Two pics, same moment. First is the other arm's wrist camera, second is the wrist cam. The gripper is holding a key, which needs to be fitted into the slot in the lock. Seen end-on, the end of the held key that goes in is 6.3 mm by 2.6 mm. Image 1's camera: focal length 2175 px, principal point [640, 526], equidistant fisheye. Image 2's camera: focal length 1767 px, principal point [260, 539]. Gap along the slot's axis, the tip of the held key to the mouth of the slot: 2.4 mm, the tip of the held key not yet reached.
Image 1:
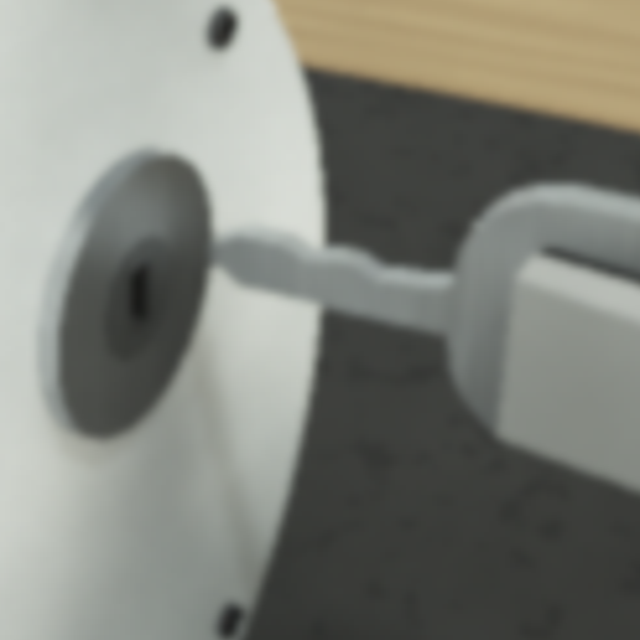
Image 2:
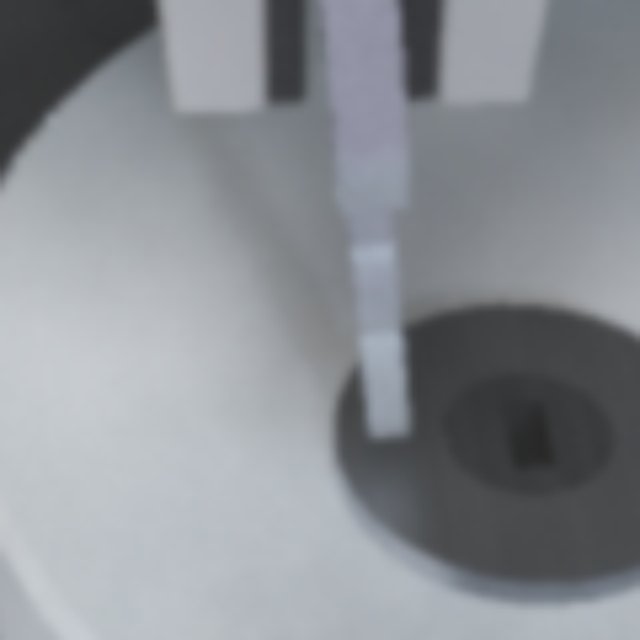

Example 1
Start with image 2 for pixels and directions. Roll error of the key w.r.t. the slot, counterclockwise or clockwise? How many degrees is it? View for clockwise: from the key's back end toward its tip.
Clockwise, 1.1°
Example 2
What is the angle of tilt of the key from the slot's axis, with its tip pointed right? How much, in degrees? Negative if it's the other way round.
6.5
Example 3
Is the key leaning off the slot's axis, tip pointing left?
No
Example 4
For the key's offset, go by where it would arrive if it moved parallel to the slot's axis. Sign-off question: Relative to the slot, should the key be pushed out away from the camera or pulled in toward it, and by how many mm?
Out away from the camera, 3 mm
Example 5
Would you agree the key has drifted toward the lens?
Yes
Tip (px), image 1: [216, 246]
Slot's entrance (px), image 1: [139, 297]
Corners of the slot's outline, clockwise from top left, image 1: [129, 274], [146, 259], [148, 320], [131, 335]
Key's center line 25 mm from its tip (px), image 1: [460, 301]
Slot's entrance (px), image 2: [528, 433]
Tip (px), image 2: [387, 426]
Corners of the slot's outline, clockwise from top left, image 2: [499, 401], [541, 399], [557, 467], [514, 469]
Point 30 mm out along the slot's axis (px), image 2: [586, 77]
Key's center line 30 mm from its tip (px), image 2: [356, 59]
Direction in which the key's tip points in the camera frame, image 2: [0.11, 0.65, 0.75]
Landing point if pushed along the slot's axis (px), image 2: [386, 449]
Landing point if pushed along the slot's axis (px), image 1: [195, 240]
